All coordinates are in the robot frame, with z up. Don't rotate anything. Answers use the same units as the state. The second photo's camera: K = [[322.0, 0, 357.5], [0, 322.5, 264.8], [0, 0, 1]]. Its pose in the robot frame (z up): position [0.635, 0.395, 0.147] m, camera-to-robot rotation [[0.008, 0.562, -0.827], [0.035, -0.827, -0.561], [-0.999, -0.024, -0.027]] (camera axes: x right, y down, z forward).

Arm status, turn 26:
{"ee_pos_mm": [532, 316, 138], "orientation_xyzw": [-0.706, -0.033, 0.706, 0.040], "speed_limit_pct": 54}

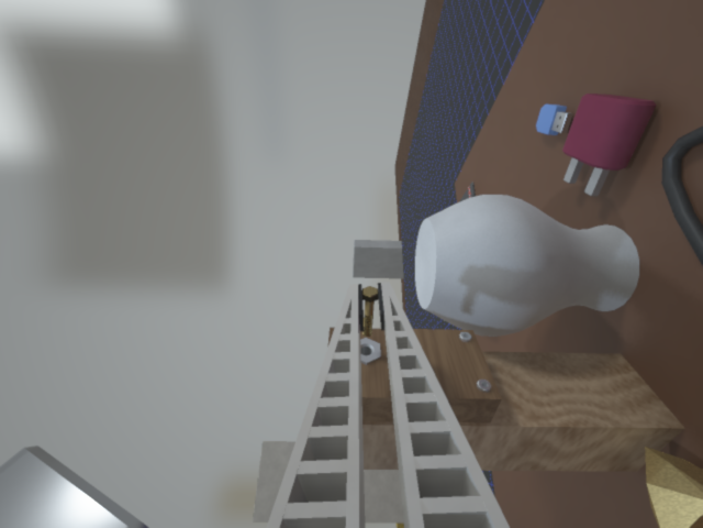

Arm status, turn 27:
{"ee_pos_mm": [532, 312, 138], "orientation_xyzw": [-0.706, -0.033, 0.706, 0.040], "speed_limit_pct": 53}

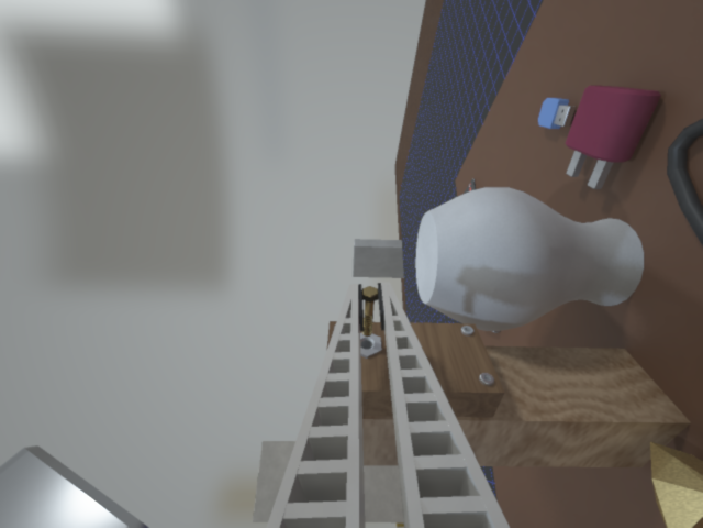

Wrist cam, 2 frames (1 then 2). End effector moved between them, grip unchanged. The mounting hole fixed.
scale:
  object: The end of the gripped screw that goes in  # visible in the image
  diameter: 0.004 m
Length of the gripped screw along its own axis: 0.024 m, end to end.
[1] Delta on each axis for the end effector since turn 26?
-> [0, -4, 0]
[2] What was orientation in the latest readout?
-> [-0.706, -0.033, 0.706, 0.040]
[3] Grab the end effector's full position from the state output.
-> [532, 312, 138]
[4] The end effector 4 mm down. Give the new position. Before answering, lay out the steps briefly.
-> Now at [532, 312, 138]
Move by [0, 0, -4]
x: 532 + 0 = 532
y: 312 + 0 = 312
z: 138 - 4 = 134
=> [532, 312, 134]
